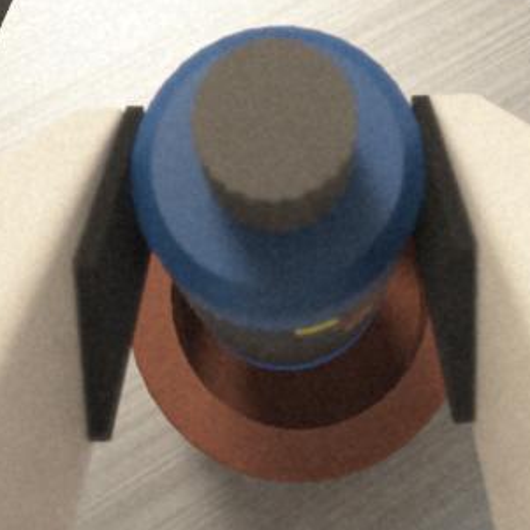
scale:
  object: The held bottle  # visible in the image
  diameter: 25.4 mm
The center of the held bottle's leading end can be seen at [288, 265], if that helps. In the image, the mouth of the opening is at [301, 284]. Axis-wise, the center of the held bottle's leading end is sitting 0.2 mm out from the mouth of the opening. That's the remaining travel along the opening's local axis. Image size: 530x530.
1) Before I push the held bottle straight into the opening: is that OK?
Yes. It's lined up and straight, so push it straight in.
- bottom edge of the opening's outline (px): [299, 429]
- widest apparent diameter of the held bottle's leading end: 171 px
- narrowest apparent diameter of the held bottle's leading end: 163 px
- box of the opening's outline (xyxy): [170, 156, 430, 428]
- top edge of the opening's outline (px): [303, 155]
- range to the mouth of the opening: 14.8 cm
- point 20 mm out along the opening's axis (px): [301, 257]
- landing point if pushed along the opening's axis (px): [288, 265]
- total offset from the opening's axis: 3.0 mm
